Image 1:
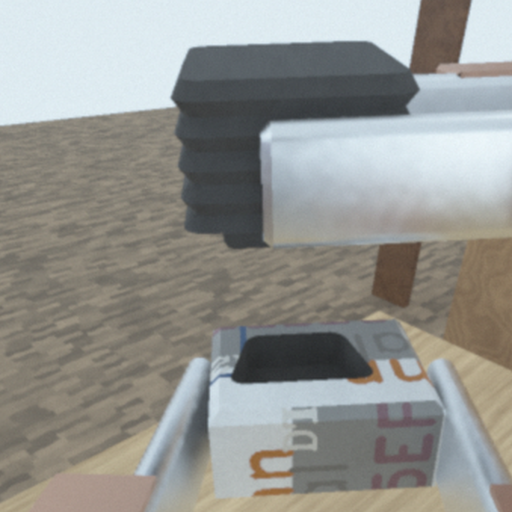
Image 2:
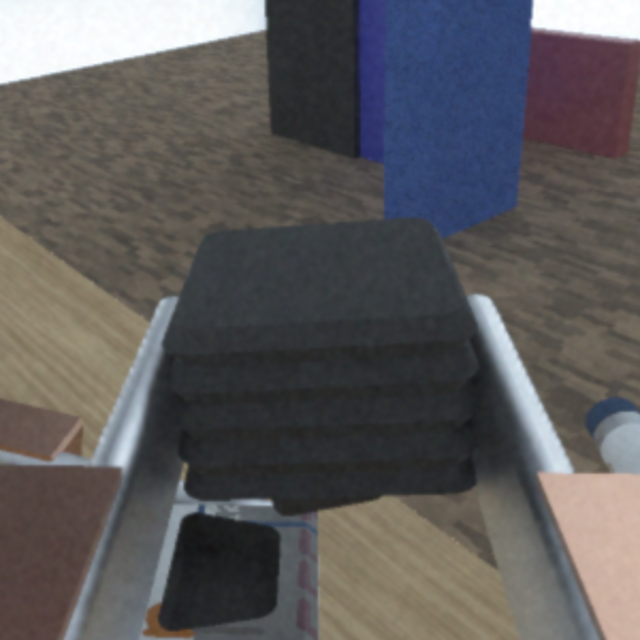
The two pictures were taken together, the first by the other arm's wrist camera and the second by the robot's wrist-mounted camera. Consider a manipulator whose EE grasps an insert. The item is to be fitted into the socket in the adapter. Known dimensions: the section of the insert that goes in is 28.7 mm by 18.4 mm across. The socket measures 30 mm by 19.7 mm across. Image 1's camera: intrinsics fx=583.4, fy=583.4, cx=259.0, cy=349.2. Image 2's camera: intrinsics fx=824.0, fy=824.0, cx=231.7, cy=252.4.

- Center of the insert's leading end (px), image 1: x=286, y=230
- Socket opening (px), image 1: x=298, y=355
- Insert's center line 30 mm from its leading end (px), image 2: x=317, y=299
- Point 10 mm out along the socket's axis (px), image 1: x=298, y=315
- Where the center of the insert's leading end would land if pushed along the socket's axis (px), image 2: x=331, y=566
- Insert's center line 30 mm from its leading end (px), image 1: x=287, y=88
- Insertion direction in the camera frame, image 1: [0.03, 0.85, 0.53]
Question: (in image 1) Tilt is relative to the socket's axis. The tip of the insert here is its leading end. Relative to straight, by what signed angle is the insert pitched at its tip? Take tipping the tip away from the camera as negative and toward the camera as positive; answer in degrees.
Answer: -3°
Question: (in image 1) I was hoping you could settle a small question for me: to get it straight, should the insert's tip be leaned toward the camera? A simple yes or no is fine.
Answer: Yes
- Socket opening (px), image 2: x=224, y=567
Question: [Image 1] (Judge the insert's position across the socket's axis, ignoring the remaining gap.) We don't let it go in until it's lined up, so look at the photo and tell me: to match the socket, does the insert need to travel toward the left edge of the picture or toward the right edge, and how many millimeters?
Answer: Toward the right edge, 2.6 mm
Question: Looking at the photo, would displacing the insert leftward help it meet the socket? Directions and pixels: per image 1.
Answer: No
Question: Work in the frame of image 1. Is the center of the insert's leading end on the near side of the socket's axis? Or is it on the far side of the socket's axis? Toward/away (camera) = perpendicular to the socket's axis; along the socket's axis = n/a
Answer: Far side
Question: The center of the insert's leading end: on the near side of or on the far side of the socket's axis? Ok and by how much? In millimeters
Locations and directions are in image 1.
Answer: Far side, 18.8 mm
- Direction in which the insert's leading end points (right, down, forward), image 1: [0.03, 0.82, 0.57]
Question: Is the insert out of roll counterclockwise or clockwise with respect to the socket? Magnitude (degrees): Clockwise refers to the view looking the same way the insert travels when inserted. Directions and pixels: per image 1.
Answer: 0 deg
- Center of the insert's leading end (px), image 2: x=330, y=462
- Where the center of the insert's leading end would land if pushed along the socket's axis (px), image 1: x=287, y=315
